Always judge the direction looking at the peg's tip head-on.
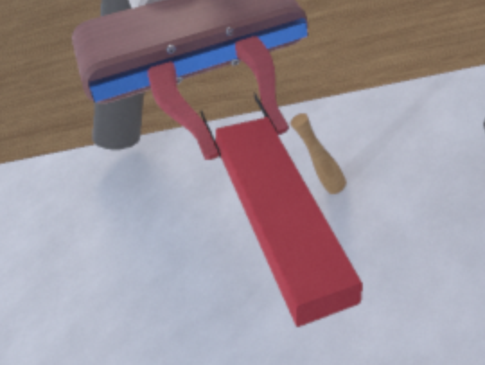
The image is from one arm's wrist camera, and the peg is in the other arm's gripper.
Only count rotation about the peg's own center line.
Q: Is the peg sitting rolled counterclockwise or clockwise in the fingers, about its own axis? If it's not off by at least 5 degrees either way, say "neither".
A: clockwise
